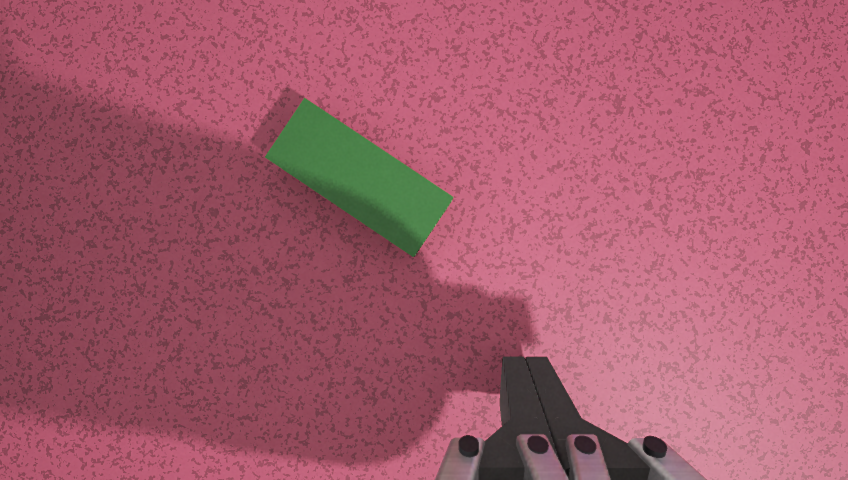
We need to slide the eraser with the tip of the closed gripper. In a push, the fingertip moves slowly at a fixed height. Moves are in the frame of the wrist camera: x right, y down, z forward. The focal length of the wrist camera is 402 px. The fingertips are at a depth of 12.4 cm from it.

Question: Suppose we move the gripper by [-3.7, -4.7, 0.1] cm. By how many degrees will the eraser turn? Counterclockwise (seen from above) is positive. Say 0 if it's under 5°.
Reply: 0

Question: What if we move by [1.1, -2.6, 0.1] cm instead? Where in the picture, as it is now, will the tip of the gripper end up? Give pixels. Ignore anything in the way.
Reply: [558, 296]

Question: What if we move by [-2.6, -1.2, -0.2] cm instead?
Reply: [439, 345]

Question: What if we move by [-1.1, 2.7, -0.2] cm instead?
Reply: [486, 473]
